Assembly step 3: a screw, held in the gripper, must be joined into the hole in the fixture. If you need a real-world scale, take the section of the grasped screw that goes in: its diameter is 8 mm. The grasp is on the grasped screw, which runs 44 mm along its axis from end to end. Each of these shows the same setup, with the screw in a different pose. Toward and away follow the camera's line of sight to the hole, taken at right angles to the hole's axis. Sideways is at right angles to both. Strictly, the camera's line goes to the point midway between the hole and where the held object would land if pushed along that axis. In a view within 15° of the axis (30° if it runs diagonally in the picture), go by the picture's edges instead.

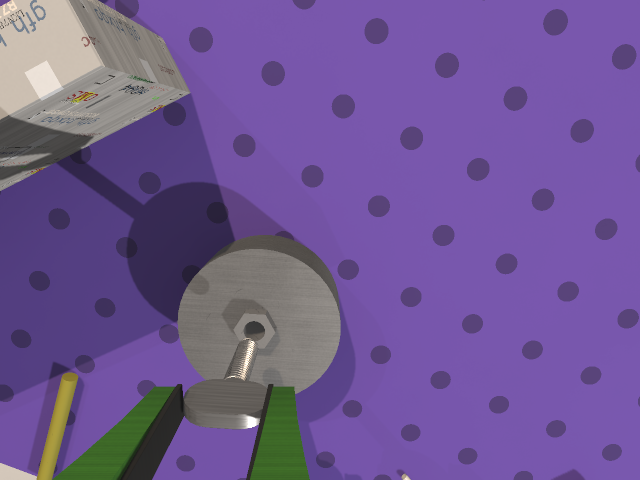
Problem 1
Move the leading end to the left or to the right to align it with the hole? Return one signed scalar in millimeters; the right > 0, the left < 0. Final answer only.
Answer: 0.0
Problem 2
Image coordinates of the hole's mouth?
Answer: (254, 331)

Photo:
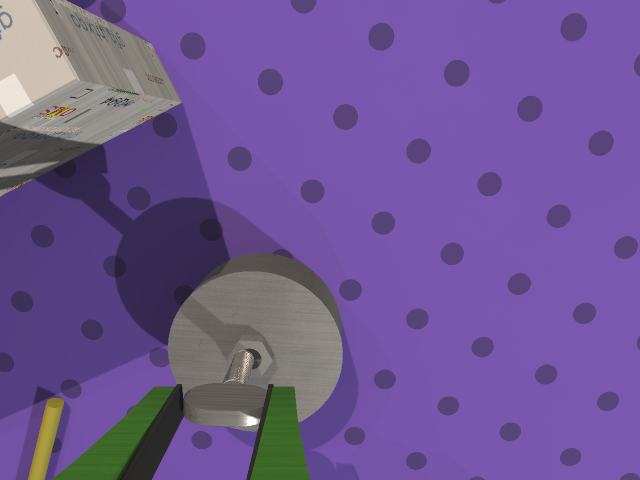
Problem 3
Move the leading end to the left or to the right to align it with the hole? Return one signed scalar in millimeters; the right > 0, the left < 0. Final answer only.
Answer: 2.1
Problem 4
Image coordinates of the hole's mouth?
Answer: (250, 359)

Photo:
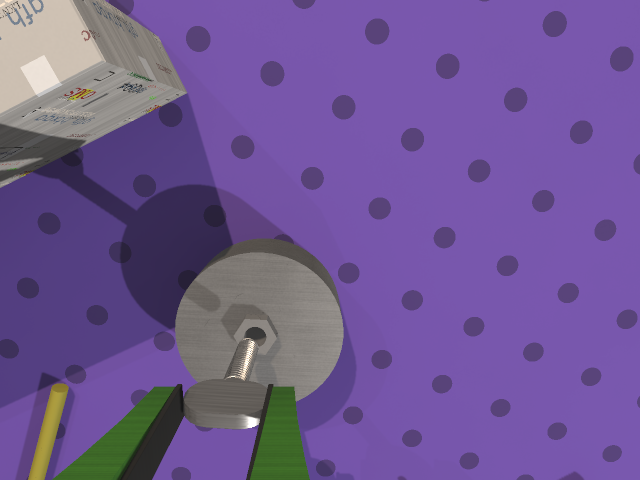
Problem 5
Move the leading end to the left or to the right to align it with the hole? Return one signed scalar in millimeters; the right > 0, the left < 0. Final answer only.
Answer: 1.4
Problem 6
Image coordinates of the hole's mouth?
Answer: (255, 337)

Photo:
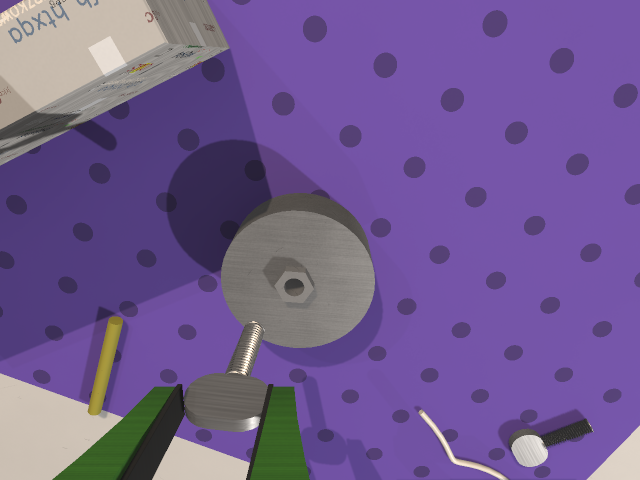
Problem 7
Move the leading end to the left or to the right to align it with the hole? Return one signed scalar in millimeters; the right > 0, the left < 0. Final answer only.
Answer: 11.6
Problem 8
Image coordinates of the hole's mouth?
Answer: (294, 287)

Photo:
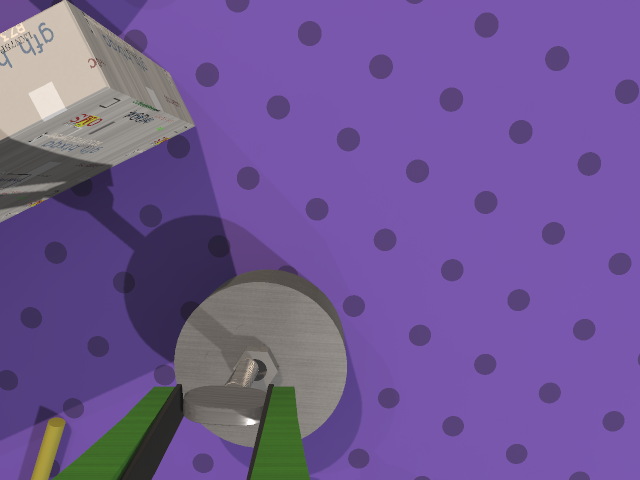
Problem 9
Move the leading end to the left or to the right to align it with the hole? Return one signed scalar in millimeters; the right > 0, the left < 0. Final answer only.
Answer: 2.7
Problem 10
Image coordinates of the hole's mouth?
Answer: (255, 370)

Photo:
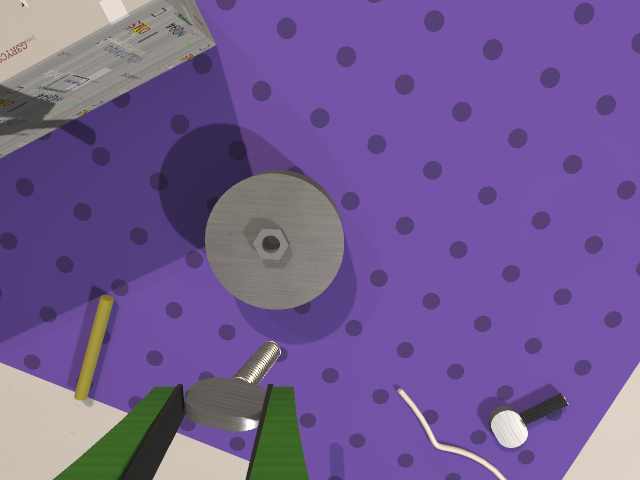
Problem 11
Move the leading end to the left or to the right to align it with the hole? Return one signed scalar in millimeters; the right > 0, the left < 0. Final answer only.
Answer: -15.5
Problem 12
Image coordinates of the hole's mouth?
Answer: (270, 244)

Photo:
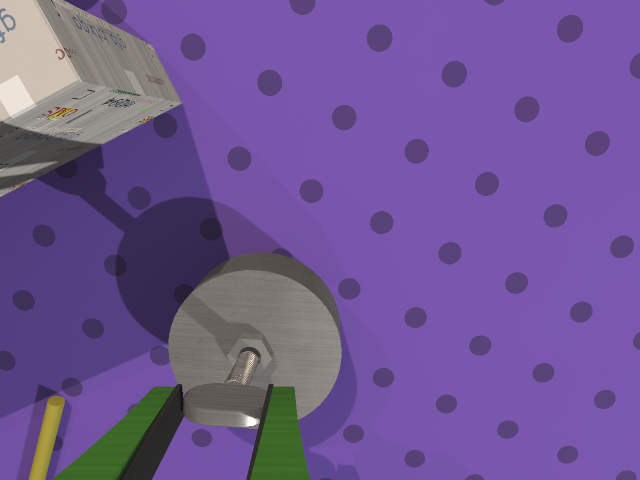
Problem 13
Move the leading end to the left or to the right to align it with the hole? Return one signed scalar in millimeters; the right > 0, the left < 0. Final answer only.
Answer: -0.1
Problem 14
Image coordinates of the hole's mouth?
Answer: (249, 357)

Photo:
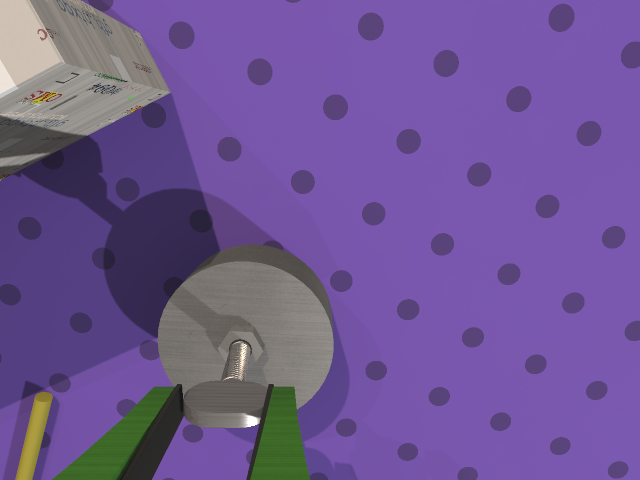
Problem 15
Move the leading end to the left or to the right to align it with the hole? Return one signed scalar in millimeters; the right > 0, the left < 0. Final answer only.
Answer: -0.1
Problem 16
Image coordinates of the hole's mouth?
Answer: (240, 349)
